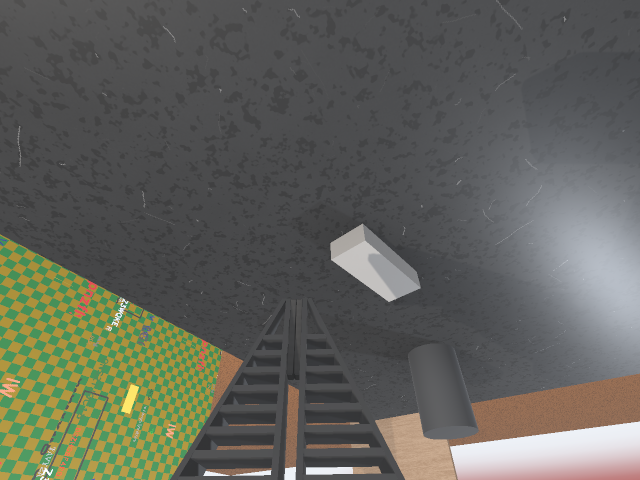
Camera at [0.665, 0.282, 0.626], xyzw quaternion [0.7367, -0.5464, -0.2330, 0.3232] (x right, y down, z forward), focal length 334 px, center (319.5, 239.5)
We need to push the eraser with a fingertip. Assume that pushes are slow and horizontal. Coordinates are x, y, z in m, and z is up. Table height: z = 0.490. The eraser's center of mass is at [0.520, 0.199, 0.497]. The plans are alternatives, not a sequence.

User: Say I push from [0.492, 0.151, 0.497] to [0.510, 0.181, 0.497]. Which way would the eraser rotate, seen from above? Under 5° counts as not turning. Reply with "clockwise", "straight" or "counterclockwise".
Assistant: straight

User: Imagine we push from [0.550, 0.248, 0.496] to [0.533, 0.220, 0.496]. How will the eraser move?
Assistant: It slides along with almost no turn.

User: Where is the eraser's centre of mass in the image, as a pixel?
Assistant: [377, 266]

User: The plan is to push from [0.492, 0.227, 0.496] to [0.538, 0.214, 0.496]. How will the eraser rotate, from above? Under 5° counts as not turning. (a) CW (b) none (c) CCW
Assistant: a

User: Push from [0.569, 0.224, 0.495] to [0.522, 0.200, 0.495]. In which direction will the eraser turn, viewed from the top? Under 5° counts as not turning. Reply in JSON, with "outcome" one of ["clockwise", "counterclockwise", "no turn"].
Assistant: {"outcome": "counterclockwise"}

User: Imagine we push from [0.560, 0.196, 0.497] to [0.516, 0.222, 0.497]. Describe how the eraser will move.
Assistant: It slides, and turns counterclockwise by about 45° (seen from above).

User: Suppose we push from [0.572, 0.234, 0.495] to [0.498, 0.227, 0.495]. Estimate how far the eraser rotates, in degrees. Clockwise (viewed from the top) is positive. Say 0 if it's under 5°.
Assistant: -34

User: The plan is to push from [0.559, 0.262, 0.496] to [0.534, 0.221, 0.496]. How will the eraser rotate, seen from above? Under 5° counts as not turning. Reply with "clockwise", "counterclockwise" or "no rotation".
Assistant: no rotation
